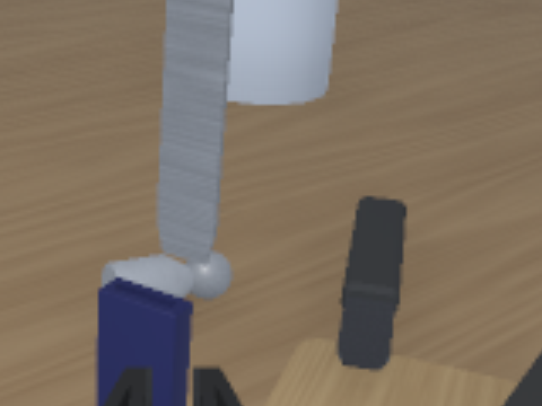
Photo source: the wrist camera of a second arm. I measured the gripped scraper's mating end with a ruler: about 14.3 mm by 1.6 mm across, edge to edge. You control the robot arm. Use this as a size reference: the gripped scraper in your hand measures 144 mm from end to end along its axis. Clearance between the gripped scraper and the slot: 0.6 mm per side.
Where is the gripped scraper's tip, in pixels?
[184, 257]
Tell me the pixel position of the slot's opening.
[145, 295]
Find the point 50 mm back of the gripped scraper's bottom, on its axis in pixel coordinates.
[197, 35]
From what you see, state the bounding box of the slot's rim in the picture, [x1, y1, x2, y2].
[113, 283, 178, 307]
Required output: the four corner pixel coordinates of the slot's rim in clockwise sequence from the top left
[113, 287], [120, 283], [178, 302], [171, 307]
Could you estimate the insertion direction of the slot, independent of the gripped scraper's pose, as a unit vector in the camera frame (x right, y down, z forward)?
[-0.05, 0.90, 0.44]
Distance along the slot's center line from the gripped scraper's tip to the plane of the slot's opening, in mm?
10 mm
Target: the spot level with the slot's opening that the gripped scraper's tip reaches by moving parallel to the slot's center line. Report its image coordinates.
[182, 296]
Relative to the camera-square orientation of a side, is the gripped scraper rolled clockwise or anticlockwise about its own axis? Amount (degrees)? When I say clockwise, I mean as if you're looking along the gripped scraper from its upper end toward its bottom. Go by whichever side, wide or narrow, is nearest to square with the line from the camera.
Clockwise, 29°
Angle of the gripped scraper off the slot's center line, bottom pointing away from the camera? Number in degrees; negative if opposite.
0
